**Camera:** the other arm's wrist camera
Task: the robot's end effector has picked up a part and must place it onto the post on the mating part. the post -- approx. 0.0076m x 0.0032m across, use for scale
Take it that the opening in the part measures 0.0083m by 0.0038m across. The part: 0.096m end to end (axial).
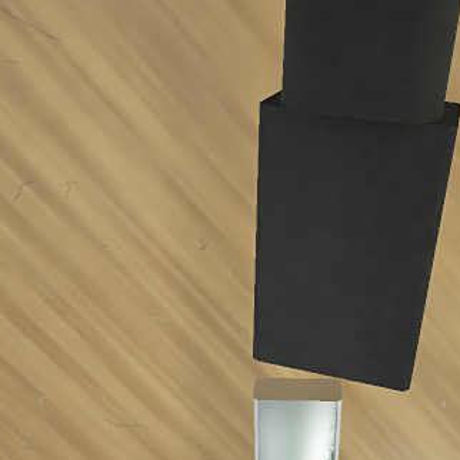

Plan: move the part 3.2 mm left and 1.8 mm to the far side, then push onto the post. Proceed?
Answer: Not yet. Swing the part's back end 3 degrees left, pivoting on its leading end. Twist it 15 degrees counterclockwise, as seen from its back end. Then make that move, and slide it straight on.
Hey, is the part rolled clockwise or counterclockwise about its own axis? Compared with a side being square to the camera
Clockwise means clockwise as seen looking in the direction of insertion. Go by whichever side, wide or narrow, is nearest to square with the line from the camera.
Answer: Clockwise
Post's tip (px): [297, 389]
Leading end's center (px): [337, 350]
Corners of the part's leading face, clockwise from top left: [279, 313], [417, 340], [408, 395], [250, 362]
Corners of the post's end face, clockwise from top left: [255, 377], [340, 379], [342, 401], [252, 399]
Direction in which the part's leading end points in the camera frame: [-0.06, 0.88, 0.47]
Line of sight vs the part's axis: 56 degrees
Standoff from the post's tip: 5.3 mm
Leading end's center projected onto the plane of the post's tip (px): [335, 403]
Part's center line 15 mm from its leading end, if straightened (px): [347, 167]
